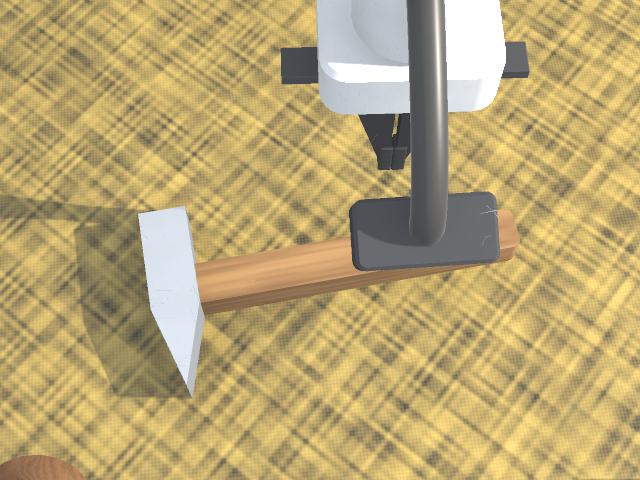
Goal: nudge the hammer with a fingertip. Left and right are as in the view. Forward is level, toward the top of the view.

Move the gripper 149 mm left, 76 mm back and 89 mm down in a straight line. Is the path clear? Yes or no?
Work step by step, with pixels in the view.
Path of the gripper's tip: (390, 162) to (126, 351)
Height above the table: 92 mm to 3 mm
After 137 mm, a finger hits the hammer at (183, 309).
Answer: No
